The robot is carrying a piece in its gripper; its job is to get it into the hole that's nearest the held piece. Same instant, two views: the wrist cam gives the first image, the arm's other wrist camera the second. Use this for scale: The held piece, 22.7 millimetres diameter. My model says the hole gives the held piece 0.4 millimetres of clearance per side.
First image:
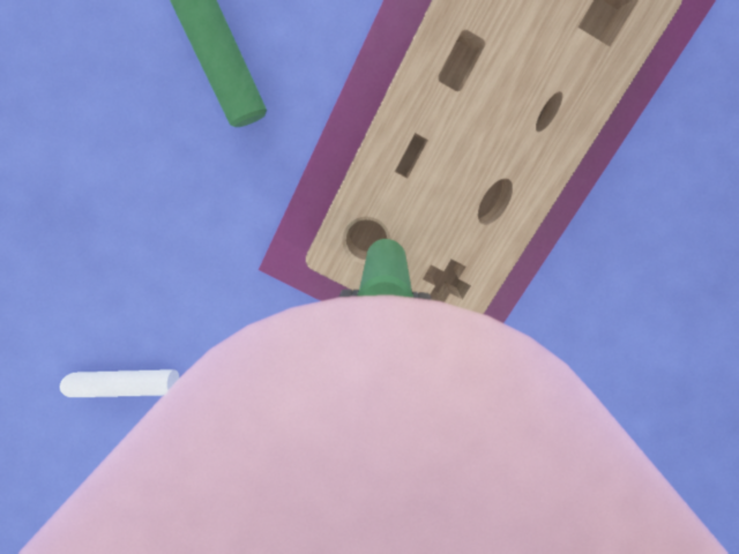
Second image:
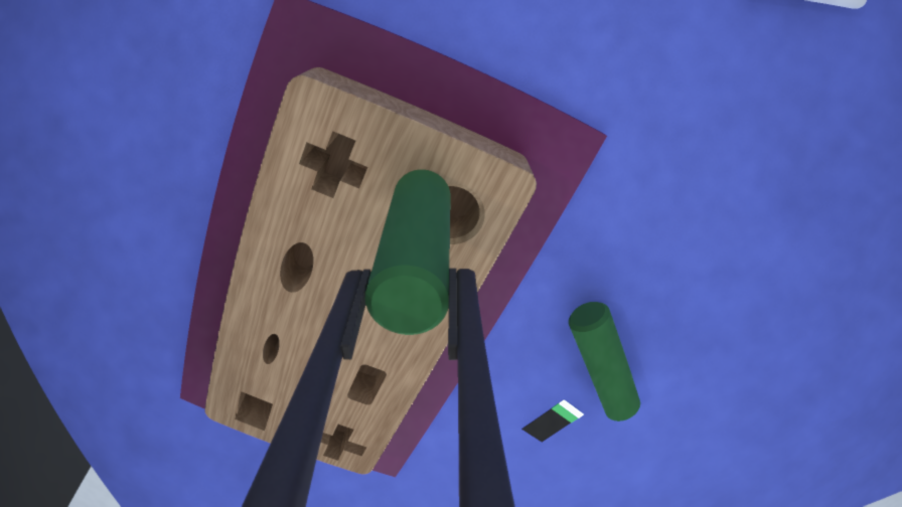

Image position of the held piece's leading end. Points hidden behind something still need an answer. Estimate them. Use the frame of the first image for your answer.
(386, 257)

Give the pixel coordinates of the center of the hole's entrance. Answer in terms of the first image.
(366, 240)

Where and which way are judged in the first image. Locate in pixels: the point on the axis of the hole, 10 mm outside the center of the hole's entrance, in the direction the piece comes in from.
(365, 244)

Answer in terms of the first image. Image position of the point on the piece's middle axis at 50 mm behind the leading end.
(385, 283)

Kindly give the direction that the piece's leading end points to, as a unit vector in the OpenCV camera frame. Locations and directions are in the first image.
[0.03, -0.25, 0.97]

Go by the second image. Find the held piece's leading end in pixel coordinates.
(422, 194)

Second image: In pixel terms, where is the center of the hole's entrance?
(451, 214)

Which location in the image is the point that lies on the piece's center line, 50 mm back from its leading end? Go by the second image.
(413, 253)

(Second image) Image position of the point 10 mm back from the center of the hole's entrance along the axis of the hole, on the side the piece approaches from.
(451, 224)

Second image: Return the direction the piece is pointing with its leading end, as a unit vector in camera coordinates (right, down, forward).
[0.00, -0.48, 0.88]

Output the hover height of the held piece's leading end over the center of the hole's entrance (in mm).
0.3 mm

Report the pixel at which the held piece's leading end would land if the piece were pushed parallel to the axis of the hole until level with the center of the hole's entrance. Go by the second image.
(422, 194)

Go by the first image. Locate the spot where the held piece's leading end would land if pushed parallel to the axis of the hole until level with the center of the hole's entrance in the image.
(386, 257)

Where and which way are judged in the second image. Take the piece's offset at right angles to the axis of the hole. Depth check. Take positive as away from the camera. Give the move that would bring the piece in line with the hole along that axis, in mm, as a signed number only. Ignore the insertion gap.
+8.1

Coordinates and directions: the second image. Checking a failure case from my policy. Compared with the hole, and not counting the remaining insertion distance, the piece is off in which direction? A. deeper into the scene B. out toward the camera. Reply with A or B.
B

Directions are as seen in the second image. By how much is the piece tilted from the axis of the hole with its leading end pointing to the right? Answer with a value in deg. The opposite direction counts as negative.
-0.1
